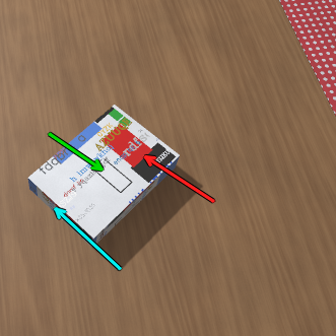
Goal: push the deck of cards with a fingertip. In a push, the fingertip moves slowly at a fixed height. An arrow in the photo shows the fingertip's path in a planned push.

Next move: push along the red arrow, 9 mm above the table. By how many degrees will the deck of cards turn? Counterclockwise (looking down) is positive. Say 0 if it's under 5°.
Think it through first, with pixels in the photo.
The push goes from (213, 200) to (145, 157).
In the photo, it goes mostly left.
The center of mass is at (103, 172).
The push's line passes above the center of mass.
Pushing left, above the center of mass, turns it counterclockwise.
Answer: 26
